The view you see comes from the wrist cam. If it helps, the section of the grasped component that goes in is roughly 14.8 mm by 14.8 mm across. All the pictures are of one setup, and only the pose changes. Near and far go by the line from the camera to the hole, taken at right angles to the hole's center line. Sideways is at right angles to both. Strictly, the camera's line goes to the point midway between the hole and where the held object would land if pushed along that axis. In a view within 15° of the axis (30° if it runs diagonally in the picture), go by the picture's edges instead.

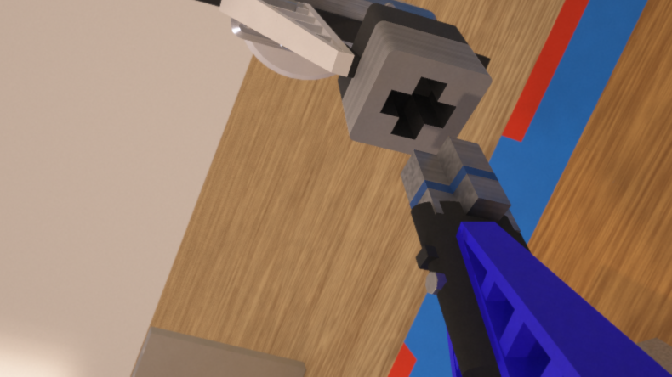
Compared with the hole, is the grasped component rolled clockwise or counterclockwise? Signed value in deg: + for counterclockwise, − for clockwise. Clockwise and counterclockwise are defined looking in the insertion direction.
0
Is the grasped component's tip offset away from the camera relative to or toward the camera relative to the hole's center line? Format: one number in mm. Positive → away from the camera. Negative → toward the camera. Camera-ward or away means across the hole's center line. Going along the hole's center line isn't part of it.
-0.1
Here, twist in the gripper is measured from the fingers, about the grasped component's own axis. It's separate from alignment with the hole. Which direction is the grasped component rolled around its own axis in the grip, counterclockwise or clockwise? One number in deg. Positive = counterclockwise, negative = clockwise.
-16
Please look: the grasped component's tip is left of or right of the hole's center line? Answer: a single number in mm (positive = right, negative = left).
-0.1
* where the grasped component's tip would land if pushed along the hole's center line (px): [417, 109]
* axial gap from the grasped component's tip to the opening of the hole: 20.1 mm

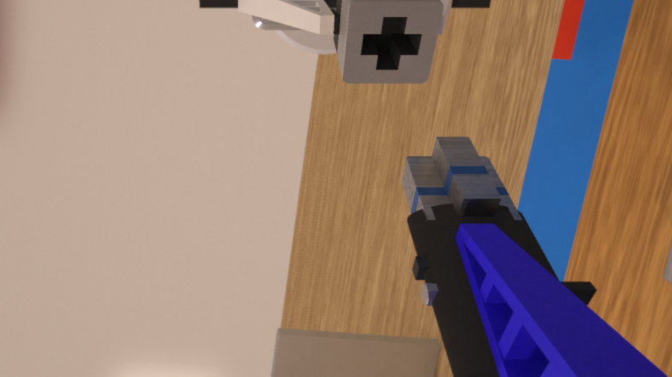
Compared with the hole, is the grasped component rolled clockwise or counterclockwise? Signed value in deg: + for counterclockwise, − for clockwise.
0
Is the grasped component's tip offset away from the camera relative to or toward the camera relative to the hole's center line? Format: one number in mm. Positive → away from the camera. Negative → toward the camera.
0.0
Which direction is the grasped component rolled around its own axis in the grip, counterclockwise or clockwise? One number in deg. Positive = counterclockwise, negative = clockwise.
0
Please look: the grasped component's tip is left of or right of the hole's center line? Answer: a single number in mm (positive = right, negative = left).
0.0
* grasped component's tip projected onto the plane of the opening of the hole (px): [390, 44]
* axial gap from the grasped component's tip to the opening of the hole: 50.6 mm

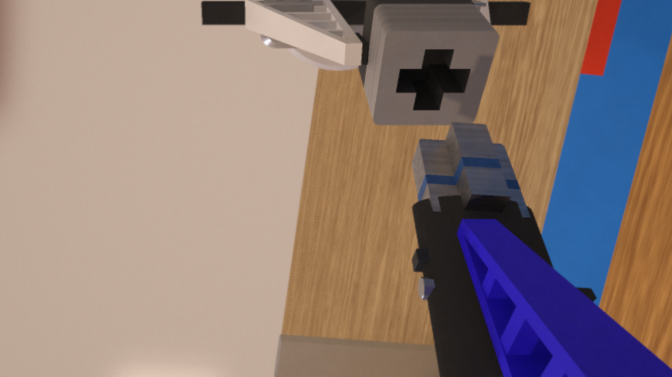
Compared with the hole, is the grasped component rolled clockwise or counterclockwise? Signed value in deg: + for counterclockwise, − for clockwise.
-1
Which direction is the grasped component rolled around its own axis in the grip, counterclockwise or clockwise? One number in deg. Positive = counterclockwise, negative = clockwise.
-2
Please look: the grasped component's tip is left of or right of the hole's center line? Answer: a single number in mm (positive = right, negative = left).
-1.8
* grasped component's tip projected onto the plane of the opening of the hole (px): [423, 81]
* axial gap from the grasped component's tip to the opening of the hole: 25.2 mm

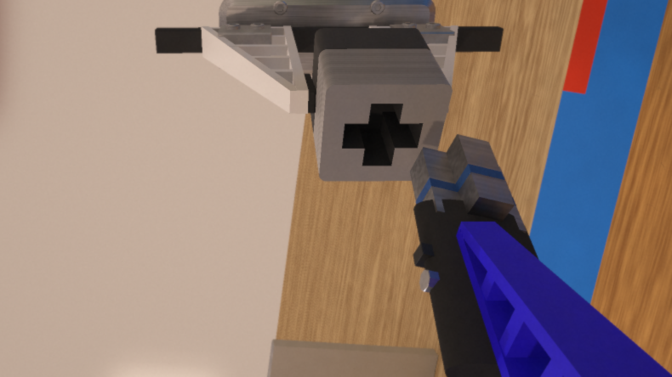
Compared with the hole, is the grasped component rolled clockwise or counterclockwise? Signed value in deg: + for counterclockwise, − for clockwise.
-13
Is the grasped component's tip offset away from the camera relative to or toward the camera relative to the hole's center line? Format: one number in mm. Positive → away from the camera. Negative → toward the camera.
5.5
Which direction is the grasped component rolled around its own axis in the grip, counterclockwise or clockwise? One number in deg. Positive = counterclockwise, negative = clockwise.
-13
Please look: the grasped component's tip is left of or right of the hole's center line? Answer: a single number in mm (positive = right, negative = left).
10.3
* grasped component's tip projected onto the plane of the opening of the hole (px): [440, 137]
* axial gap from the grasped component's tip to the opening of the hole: 9.0 mm

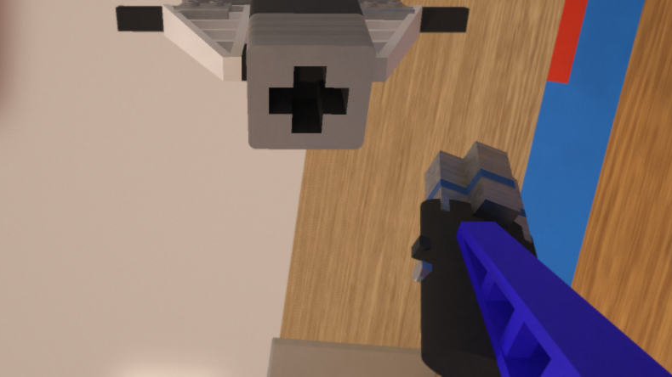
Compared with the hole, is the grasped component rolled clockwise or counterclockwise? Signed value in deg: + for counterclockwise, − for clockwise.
-16
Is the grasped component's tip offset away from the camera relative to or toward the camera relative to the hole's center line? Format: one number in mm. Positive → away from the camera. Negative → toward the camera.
18.4
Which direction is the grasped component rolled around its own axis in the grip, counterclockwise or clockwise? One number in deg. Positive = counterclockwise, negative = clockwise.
-15
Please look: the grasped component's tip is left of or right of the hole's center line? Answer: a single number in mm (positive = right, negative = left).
24.5
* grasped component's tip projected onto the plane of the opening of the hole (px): [452, 136]
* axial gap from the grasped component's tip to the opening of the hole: 11.8 mm

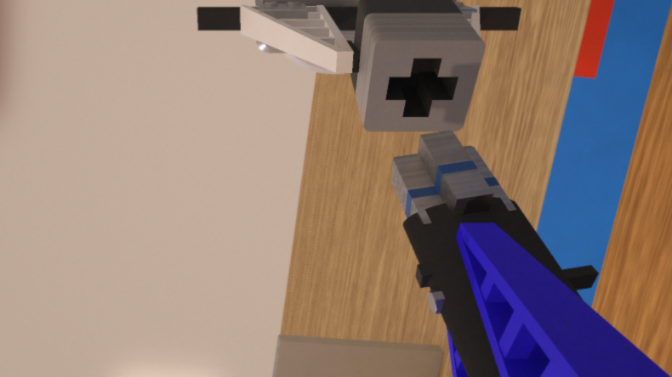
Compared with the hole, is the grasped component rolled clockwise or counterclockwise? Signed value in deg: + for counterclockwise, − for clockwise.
6
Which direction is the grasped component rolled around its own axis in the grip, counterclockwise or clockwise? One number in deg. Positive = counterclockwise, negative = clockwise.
6
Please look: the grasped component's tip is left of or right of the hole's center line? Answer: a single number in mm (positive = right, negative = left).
-4.0
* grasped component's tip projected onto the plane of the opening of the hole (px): [401, 89]
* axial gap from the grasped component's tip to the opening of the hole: 26.0 mm

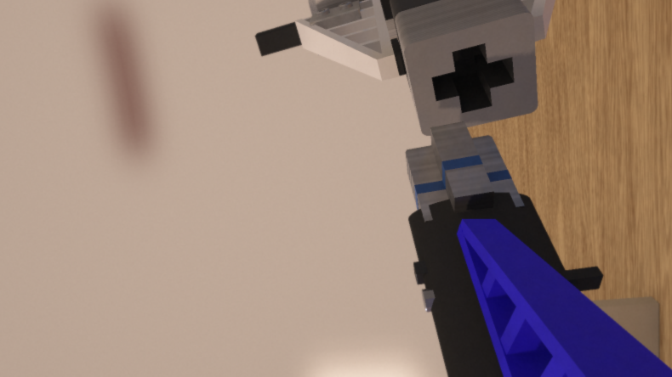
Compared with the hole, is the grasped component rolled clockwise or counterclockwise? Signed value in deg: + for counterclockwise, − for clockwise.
-6
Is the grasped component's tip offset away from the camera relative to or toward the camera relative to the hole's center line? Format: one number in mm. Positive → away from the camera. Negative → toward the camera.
0.7
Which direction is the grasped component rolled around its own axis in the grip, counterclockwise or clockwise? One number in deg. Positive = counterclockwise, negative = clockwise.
15
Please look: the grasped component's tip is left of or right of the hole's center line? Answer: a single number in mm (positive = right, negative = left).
-8.9
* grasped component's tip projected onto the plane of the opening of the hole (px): [430, 98]
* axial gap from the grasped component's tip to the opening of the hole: 17.5 mm

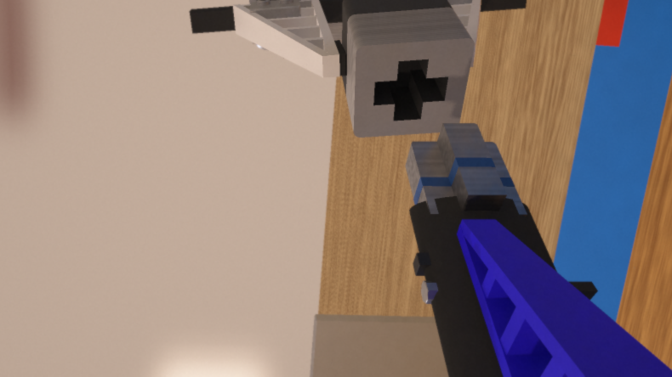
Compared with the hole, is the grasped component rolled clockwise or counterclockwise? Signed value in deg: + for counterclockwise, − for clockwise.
-5
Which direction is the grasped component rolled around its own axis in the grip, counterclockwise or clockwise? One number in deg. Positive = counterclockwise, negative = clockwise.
0
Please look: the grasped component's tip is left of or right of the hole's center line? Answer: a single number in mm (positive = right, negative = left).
2.4
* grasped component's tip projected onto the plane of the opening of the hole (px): [421, 88]
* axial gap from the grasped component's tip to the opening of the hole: 21.2 mm
